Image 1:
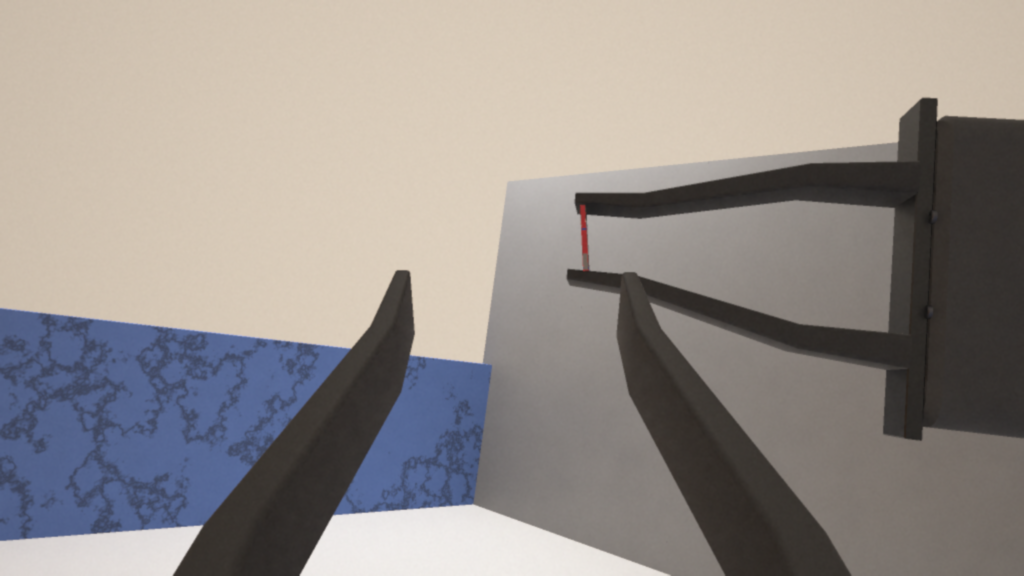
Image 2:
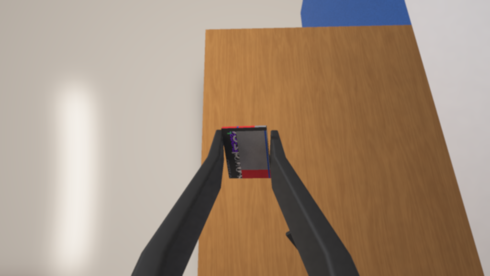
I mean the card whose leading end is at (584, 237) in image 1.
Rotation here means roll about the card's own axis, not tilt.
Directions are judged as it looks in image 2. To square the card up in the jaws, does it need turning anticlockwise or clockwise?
anticlockwise

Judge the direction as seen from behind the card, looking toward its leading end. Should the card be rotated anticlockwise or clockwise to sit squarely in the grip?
anticlockwise

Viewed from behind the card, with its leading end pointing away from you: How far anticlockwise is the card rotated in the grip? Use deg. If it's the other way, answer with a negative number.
-9
